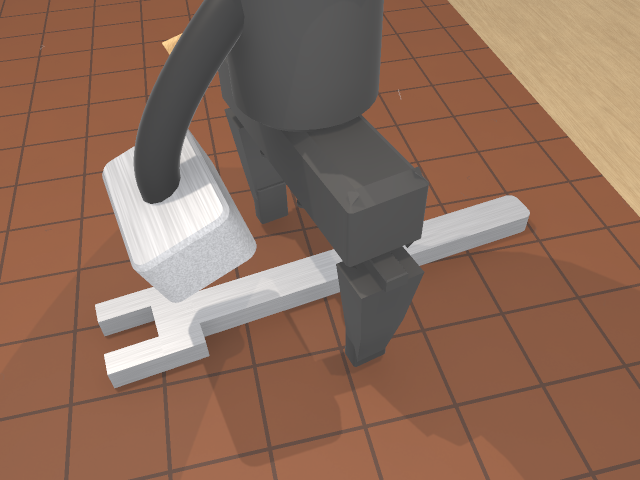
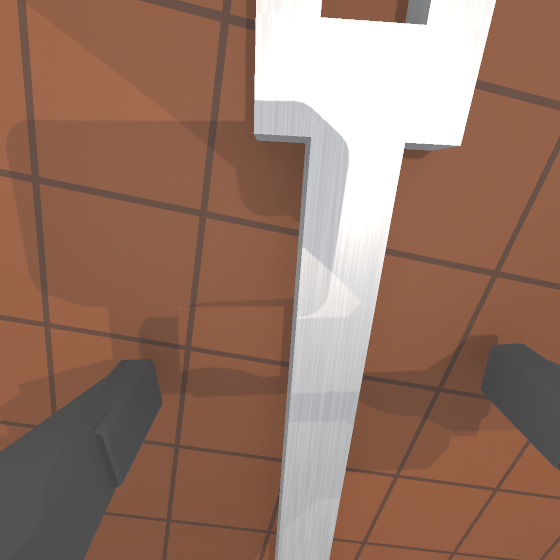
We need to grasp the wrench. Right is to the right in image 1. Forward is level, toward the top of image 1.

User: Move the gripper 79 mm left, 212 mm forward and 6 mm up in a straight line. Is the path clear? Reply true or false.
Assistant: false
